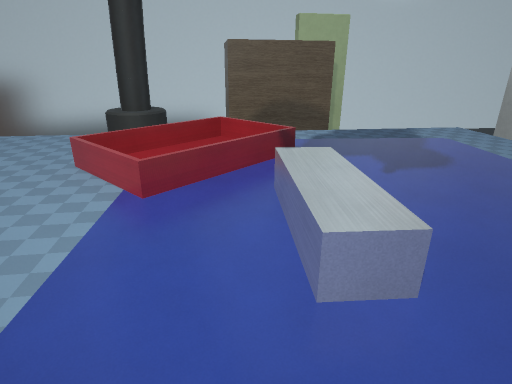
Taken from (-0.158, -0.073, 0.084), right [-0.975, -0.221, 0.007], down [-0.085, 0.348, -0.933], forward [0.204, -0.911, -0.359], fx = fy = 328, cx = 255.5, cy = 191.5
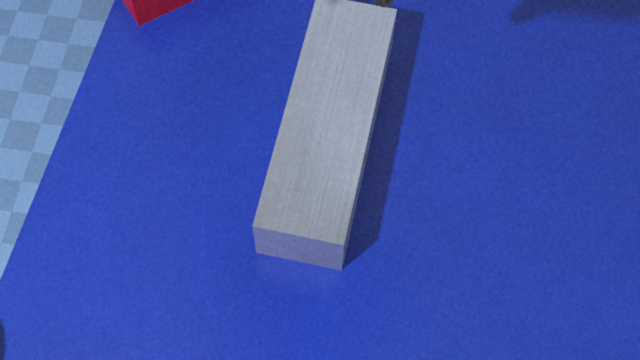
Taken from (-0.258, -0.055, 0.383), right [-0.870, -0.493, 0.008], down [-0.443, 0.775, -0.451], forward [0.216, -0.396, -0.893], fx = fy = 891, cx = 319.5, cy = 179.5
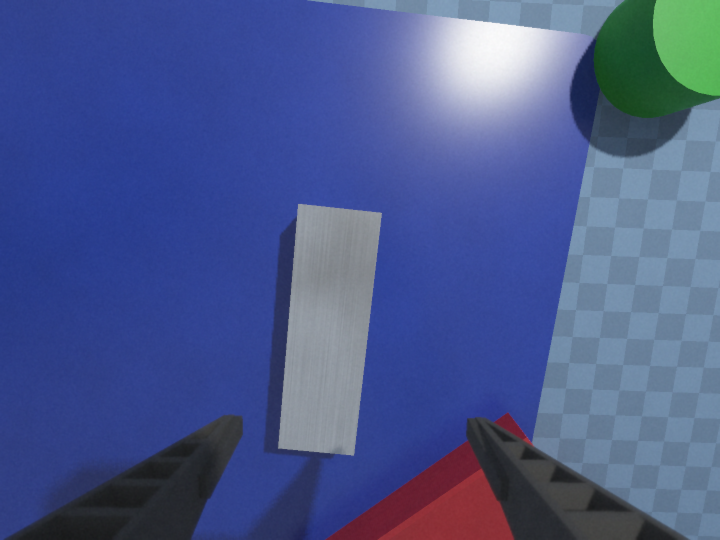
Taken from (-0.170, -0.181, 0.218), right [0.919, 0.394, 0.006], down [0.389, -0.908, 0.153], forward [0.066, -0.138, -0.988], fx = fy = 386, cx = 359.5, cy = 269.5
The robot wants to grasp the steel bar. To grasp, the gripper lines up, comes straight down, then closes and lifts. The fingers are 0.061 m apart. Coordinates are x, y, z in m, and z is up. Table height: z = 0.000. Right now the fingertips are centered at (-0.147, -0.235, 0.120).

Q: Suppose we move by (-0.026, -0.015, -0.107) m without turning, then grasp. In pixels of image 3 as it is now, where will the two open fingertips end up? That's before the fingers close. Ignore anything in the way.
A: (246, 322) and (357, 323)

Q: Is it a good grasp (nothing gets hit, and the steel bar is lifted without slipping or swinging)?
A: No

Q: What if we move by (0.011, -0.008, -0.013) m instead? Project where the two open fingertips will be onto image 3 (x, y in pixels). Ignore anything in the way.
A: (278, 435) and (474, 437)

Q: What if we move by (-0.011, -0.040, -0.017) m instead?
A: (185, 488) and (370, 489)

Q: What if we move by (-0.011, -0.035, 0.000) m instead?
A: (163, 514) and (377, 515)

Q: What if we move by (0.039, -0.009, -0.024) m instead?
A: (361, 450) and (538, 452)
